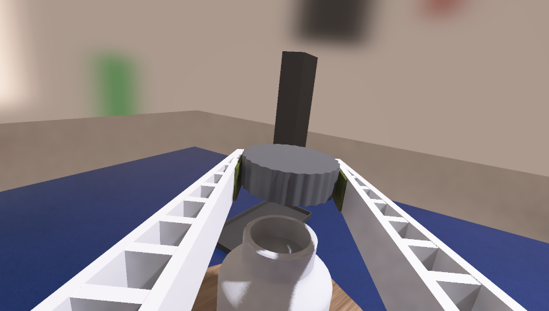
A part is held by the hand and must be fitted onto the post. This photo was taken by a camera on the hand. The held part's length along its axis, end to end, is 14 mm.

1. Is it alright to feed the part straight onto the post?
Yes. It's lined up and straight, so guide it straight on.
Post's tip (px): [280, 233]
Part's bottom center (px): [287, 183]
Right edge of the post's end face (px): [316, 238]
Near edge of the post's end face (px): [277, 257]
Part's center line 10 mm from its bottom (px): [290, 164]
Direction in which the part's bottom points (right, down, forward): [-0.11, 0.95, 0.28]
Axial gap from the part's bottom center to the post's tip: 28.3 mm
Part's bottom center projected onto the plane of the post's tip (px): [281, 233]
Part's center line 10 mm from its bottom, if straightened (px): [289, 164]
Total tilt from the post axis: 1 degree
